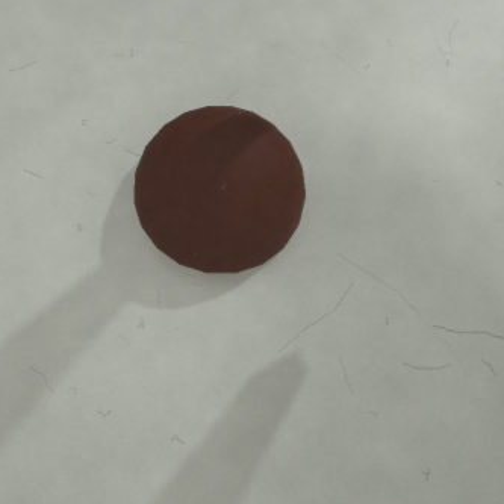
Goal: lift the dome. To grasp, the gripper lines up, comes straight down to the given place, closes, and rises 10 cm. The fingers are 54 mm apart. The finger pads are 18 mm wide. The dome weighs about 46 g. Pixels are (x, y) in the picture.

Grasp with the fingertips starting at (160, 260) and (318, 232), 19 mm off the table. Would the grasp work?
No.
